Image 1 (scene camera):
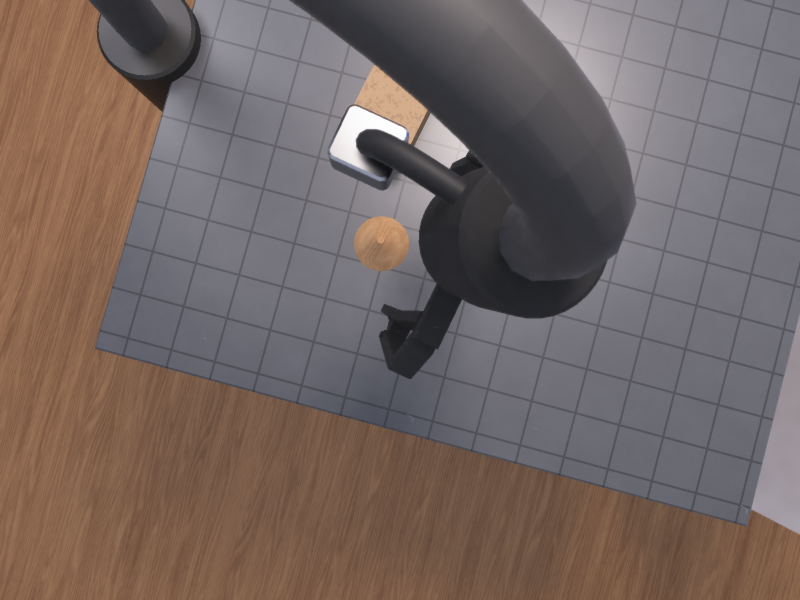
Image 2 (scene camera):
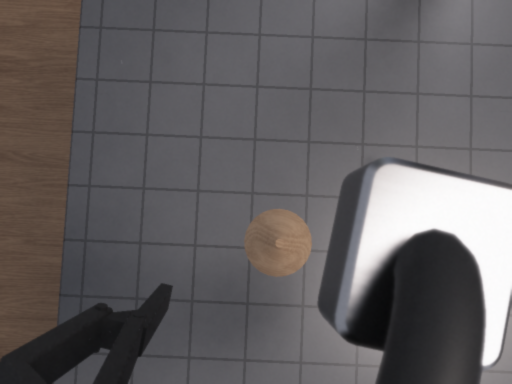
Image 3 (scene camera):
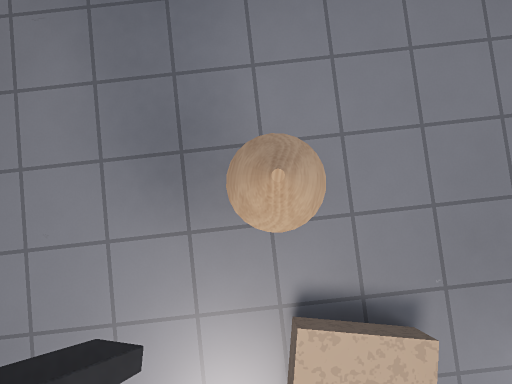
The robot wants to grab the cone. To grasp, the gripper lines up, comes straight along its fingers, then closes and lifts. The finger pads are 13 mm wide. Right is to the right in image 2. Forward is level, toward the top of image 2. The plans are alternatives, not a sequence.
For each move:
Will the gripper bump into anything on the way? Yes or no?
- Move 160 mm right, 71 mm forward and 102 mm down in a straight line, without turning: Yes
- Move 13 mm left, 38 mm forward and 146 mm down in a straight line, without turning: Yes
